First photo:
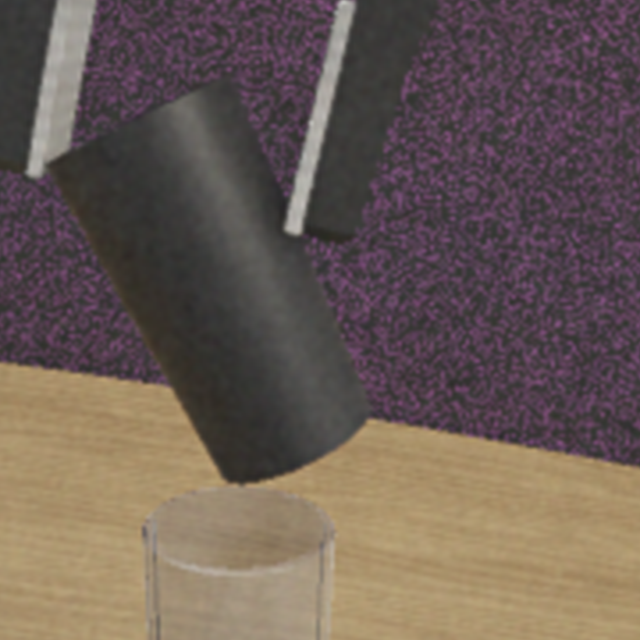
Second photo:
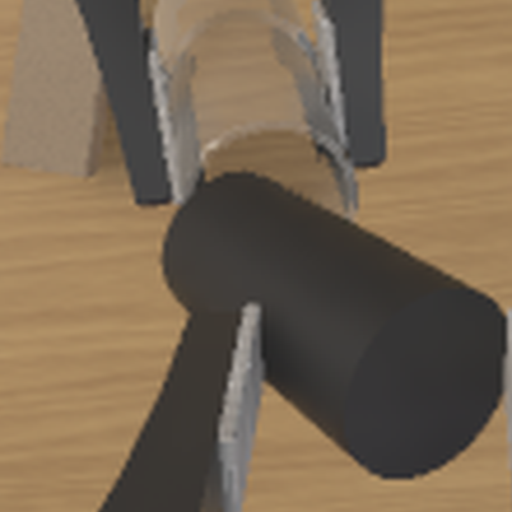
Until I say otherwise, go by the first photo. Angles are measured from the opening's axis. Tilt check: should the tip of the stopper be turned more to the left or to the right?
left
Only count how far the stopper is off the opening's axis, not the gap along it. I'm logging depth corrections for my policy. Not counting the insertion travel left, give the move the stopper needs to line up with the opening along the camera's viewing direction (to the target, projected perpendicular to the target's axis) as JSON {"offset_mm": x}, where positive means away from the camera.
{"offset_mm": 1.3}
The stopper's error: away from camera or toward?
Toward the camera.
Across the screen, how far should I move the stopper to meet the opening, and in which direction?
6.5 mm to the left
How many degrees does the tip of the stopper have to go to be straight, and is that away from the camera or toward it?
2°, away from the camera
